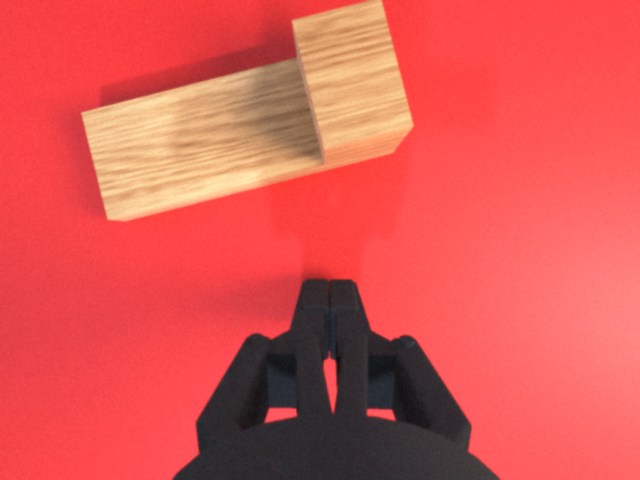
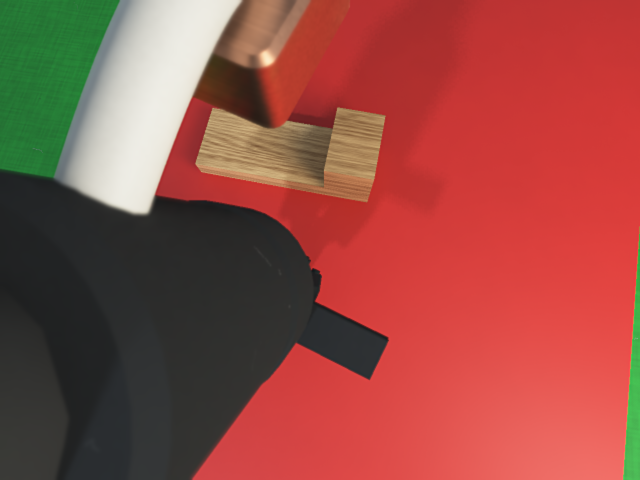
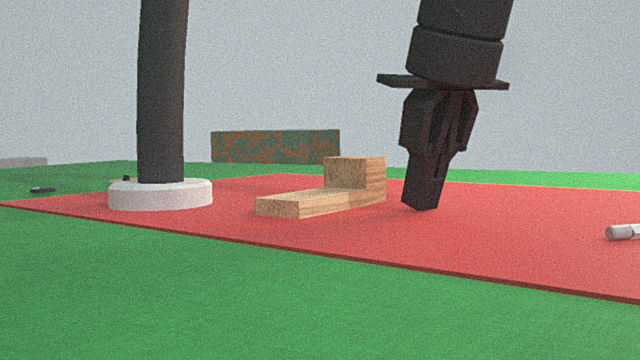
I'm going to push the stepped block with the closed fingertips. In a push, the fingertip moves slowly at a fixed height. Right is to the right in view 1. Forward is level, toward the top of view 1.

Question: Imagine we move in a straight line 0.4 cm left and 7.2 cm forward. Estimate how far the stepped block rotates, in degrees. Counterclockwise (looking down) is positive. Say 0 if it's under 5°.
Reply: 19

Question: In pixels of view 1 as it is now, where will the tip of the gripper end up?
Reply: (318, 132)

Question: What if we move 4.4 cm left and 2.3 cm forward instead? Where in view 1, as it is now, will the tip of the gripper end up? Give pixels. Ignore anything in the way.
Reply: (225, 247)
